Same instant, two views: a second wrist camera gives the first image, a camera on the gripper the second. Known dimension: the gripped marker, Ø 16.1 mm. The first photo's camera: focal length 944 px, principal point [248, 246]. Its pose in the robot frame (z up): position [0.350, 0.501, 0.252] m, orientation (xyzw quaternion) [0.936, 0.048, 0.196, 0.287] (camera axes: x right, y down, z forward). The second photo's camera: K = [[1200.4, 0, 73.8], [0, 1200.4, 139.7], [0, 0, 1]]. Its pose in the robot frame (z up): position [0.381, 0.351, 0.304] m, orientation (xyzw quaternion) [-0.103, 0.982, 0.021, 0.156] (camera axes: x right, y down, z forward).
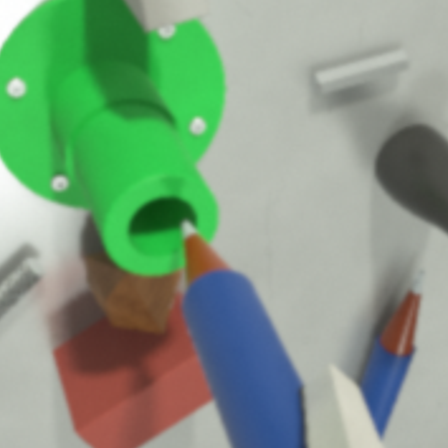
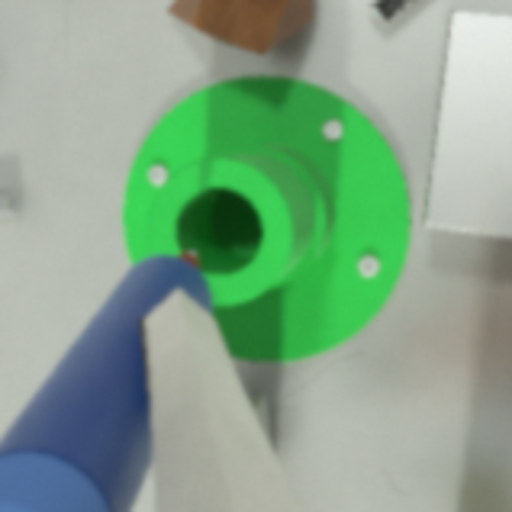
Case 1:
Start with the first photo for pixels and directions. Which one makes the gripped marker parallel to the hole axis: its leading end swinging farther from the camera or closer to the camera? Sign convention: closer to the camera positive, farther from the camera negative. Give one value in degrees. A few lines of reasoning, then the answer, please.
Leading end at [185, 224]
50 mm back along its center line: [235, 340]
If it were straight, that would be at [258, 359]
The difference has a component of 25.1 px closer to the camera
At about 3.53 px/mm, that's 25.1 / 3.53 = 7.1 mm
Its rear end leans asin(7.1 / 50) = 8° that way, so its leading end points farther from the camera
=> 8

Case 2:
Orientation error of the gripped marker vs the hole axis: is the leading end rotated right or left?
right

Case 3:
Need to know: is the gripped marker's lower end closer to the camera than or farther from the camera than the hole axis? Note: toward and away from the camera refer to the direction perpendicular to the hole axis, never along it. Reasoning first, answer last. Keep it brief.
The first photo: leading end at [185, 224], hole at [162, 227]
The second photo: leading end at [191, 254], hole at [218, 231]
Let g be the gap along the axis, d the offset away from the first photo's camera, and s the offset to the right in the first photo
s ≈ 5.2 mm
In the first photo it looks 1.9 mm out along the axis: 0.6 g + 0.8 d - 0.01 s = 1.9
In the second photo it looks 2.2 mm across the axis (down is positive): -1.0 d - 0.06 s = 2.2
Solving: g = 6.6 mm, d = -2.5 mm
=> closer

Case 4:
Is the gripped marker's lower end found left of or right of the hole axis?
right
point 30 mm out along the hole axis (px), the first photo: [199, 300]
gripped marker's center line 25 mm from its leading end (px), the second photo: [174, 285]
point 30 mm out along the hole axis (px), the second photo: [185, 244]
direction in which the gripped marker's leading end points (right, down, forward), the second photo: [0.22, -0.13, 0.97]
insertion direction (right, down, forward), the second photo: [0.31, -0.01, 0.95]
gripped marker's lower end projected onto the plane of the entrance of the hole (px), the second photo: [199, 251]
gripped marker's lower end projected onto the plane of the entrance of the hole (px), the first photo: [178, 210]

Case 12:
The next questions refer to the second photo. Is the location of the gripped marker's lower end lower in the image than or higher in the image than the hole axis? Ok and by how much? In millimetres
4.2 mm lower

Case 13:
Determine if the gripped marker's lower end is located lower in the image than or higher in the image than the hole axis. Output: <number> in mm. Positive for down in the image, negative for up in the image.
4.2
